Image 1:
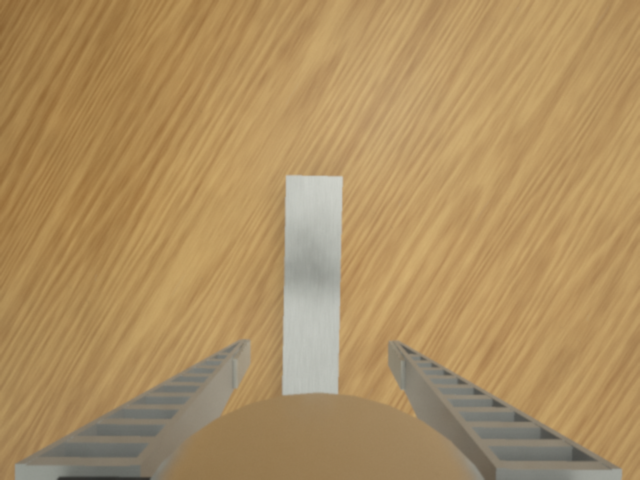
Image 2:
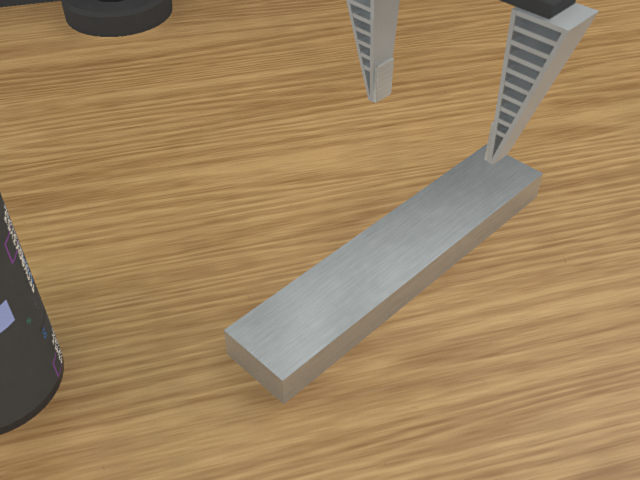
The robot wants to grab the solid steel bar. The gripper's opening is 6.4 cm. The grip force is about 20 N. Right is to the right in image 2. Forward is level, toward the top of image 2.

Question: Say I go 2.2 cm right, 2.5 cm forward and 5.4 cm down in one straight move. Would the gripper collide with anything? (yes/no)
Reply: no
